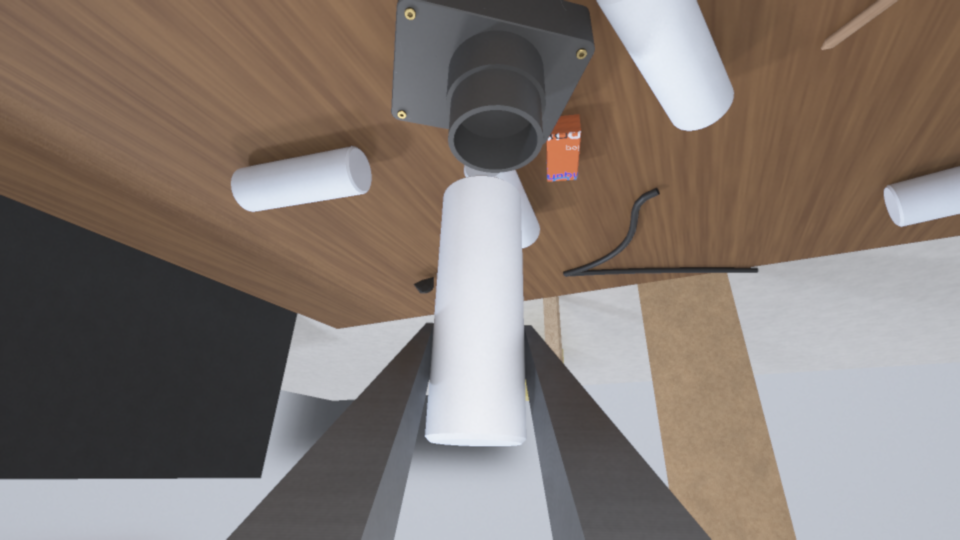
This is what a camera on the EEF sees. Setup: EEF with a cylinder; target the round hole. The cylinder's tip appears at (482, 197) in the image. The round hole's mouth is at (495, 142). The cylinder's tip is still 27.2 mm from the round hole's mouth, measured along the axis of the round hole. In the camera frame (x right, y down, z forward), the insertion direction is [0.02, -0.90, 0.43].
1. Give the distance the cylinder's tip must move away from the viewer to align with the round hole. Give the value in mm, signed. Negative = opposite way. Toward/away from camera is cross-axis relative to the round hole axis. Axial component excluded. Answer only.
-0.9
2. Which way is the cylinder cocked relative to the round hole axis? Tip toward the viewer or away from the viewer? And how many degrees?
away, 0.6°
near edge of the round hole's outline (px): (496, 109)
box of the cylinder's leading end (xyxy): [447, 175, 517, 217]
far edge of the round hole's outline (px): (494, 169)
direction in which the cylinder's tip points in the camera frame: [0.02, -0.90, 0.44]
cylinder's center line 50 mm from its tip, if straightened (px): (479, 321)
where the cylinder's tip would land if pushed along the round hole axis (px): (483, 143)
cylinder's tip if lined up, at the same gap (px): (495, 196)
